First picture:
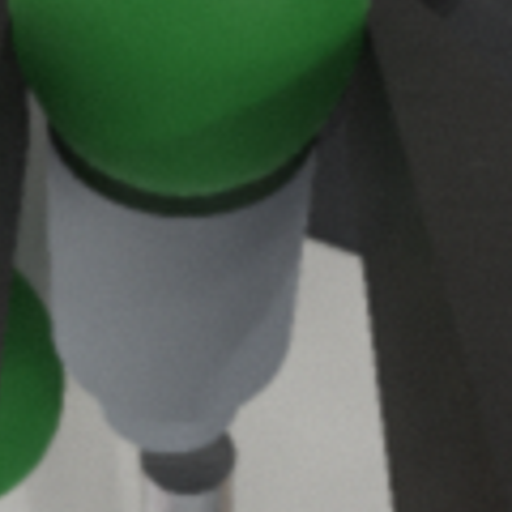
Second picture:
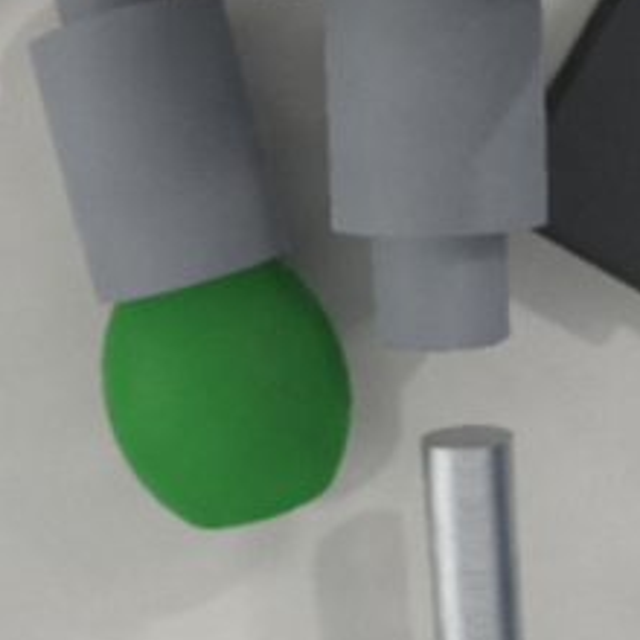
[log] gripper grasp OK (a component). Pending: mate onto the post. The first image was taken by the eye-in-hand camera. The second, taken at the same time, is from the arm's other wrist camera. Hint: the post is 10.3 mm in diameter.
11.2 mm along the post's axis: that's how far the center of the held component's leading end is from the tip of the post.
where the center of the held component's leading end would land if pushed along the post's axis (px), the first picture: (169, 453)

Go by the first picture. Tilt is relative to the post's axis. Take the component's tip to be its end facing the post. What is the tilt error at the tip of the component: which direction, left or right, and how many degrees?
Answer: Left, 2°
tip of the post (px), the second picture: (466, 437)
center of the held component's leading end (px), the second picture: (443, 338)
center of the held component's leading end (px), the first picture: (168, 394)
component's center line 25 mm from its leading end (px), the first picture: (176, 241)
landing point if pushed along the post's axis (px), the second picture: (449, 438)
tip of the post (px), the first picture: (187, 454)
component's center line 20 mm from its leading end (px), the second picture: (437, 152)
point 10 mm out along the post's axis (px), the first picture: (187, 401)
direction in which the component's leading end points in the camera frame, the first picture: [-0.03, 0.77, 0.64]

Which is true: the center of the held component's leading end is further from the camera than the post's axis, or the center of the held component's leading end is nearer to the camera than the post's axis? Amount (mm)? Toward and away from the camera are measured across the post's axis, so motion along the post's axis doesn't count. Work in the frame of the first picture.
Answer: further, 0.1 mm

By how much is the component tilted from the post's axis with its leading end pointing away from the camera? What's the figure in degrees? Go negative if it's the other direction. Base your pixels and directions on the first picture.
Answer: 1

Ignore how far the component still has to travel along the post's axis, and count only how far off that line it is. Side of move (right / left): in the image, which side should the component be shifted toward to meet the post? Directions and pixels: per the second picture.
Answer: Right

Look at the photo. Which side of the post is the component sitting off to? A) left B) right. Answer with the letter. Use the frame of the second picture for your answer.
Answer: A
